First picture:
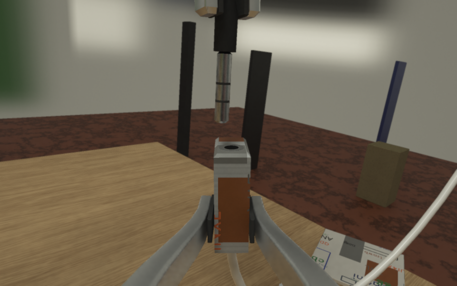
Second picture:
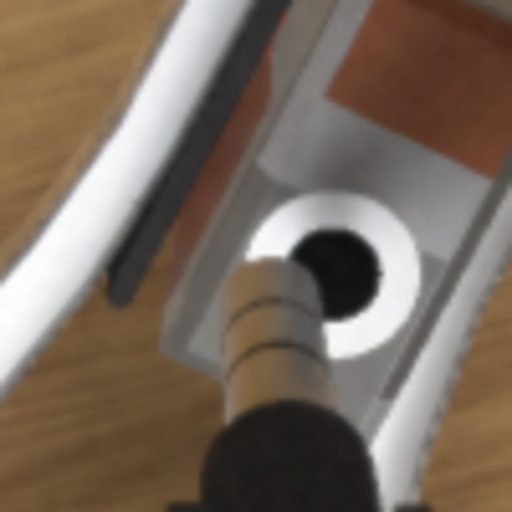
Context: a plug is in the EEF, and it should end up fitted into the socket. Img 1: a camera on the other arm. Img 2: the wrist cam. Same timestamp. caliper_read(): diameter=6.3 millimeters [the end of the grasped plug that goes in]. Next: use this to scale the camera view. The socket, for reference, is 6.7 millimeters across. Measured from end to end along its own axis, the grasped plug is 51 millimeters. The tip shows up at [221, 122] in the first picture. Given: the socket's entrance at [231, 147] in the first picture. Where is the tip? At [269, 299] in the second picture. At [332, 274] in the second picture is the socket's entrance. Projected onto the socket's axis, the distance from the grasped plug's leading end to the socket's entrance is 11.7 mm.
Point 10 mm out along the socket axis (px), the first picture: [231, 126]
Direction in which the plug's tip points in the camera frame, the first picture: [-0.05, 0.96, 0.27]
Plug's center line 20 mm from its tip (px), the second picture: [281, 415]
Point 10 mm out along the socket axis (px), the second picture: [333, 322]
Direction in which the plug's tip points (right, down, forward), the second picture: [-0.05, -0.23, 0.97]
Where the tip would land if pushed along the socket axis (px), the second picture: [272, 243]
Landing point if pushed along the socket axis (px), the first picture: [221, 147]
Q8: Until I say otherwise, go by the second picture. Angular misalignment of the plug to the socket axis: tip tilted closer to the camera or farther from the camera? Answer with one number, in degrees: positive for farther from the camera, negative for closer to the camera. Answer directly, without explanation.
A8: -1
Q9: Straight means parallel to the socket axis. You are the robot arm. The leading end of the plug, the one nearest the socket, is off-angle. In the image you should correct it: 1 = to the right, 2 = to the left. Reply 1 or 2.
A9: 1
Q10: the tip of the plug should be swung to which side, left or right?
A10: right
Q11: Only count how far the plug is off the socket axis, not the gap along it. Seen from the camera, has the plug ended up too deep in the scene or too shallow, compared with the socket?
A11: Too shallow
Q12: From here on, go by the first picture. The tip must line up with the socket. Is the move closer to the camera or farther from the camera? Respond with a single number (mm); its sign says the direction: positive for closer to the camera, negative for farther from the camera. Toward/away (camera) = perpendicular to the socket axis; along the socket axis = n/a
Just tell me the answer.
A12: 0
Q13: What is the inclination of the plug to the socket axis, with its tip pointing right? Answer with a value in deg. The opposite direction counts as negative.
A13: -3
